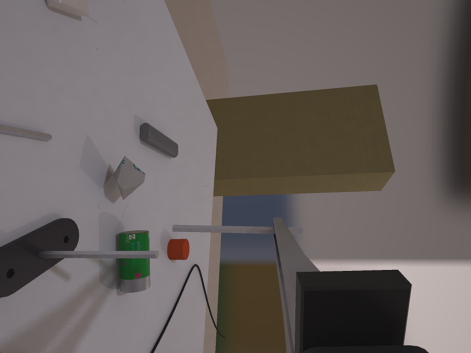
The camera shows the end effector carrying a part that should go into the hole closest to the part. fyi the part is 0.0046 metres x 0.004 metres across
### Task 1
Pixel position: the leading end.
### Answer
(172, 228)

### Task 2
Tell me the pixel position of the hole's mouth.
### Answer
(66, 239)

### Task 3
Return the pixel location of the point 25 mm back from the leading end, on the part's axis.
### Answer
(213, 229)

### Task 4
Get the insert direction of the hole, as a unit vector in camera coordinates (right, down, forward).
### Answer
[-0.98, 0.04, 0.17]

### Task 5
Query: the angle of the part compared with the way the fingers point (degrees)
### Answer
90

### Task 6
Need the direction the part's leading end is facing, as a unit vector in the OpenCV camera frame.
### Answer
[-1.00, -0.02, 0.01]

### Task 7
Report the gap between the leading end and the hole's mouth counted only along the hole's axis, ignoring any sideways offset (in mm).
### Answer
75.4

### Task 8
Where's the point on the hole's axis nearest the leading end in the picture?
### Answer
(174, 238)

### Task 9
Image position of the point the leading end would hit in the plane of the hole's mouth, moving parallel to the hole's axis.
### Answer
(63, 229)

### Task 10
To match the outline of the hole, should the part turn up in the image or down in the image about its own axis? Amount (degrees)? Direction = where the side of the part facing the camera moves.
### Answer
Hard to tell from this view: probably between 11 deg up and 36 deg down. A closer look or another angle would help.

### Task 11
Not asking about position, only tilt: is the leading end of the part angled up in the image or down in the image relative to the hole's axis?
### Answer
Up

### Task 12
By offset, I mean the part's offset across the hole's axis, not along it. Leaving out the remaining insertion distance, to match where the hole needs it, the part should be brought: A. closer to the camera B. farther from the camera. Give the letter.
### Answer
B

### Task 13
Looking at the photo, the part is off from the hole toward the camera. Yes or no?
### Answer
Yes

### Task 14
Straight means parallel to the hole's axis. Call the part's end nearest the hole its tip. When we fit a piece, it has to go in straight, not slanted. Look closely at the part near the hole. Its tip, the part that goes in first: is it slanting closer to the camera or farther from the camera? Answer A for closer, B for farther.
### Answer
A

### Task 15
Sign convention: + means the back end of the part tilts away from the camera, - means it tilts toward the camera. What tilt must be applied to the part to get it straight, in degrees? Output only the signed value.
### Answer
-10

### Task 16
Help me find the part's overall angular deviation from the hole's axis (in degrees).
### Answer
10
